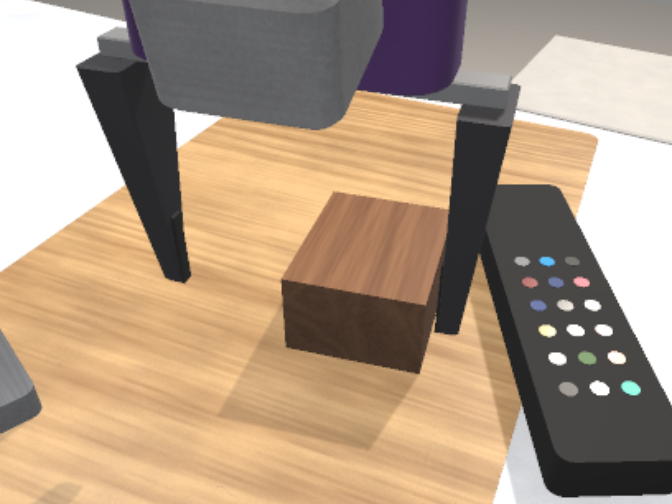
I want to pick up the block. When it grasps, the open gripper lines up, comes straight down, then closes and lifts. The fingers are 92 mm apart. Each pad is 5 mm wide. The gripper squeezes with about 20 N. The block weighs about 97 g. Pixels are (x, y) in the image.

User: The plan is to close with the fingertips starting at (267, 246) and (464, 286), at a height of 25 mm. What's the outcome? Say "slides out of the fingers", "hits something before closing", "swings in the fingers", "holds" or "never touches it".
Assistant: holds
